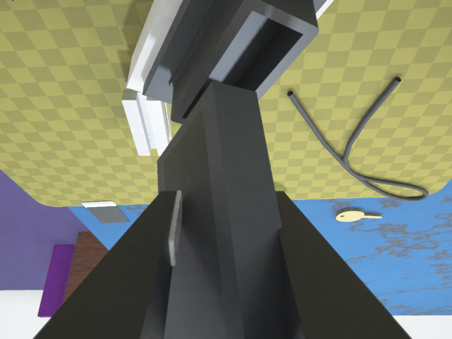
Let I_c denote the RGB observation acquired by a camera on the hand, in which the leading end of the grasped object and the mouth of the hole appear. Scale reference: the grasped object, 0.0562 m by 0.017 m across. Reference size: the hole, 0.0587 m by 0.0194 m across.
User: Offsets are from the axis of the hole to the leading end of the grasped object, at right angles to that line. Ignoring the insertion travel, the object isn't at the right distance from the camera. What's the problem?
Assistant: It's too far from the camera.
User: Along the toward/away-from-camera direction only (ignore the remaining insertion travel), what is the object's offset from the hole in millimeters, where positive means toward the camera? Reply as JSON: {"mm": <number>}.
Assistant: {"mm": -14.1}
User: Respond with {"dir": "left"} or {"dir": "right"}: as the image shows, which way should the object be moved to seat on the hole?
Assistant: {"dir": "right"}
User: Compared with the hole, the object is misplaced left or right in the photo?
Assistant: Left
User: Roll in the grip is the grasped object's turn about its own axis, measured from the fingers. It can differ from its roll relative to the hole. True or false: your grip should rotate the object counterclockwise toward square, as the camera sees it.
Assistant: True
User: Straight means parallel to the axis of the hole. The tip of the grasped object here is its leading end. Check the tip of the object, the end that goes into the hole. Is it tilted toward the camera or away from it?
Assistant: Toward the camera
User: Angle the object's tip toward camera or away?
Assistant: away
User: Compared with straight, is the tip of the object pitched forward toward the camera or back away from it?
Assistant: The tip is pitched forward toward the camera.
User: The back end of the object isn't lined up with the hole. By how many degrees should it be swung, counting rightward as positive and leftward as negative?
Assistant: -6.4°
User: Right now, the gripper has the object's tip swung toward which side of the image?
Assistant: Left
